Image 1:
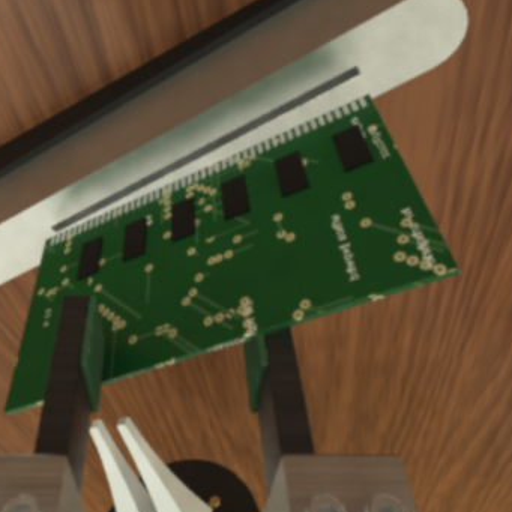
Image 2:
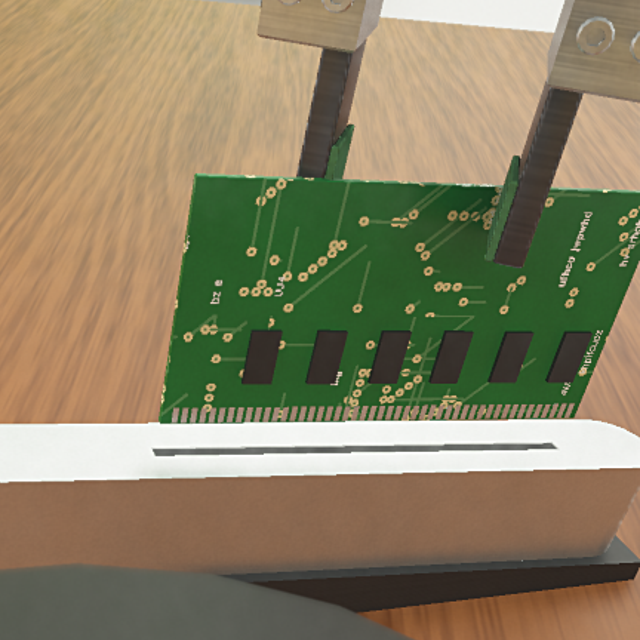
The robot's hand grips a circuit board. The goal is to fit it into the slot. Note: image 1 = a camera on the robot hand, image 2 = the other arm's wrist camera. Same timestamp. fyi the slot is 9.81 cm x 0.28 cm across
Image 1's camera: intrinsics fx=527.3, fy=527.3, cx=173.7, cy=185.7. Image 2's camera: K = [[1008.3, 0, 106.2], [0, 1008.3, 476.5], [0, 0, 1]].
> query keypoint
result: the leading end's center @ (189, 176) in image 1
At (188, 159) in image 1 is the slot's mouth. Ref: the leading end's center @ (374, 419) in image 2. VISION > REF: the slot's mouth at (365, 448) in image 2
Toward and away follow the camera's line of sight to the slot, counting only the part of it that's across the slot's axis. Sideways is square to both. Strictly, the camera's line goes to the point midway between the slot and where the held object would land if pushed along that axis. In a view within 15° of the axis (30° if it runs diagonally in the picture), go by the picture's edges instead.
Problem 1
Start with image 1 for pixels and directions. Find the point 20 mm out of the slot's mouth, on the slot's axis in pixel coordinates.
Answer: (192, 210)

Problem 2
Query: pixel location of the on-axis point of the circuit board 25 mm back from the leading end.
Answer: (192, 247)

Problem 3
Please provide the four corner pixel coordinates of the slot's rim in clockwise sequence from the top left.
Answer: (53, 226), (351, 69), (355, 77), (59, 231)

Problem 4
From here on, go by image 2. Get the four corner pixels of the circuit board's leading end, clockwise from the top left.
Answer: (169, 420), (560, 415), (563, 419), (171, 424)

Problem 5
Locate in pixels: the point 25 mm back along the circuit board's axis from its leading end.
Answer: (404, 315)

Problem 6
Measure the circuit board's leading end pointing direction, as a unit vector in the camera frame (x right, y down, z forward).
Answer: [-0.10, 0.82, 0.56]

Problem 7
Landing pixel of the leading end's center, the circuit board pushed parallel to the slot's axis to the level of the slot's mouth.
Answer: (365, 448)

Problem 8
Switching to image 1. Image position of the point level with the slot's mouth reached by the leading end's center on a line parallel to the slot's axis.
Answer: (188, 159)

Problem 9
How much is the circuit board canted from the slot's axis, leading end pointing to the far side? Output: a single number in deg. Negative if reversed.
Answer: 0

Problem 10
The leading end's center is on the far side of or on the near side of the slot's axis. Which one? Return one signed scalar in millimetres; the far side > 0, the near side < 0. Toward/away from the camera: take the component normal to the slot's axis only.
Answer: 0

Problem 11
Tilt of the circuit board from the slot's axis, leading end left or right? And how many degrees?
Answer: 2° right

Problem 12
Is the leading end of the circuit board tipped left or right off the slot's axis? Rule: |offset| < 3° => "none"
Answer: none

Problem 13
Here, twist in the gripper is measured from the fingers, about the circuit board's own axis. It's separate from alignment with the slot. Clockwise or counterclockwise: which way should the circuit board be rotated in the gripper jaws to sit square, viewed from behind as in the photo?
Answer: Clockwise

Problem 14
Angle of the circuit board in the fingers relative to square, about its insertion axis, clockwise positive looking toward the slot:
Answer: -31°

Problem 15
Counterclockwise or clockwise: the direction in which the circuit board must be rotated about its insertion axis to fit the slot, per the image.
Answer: counterclockwise

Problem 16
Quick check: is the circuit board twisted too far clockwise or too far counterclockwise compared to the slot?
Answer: clockwise

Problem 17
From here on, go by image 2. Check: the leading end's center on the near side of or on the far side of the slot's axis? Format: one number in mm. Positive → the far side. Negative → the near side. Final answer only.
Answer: 0
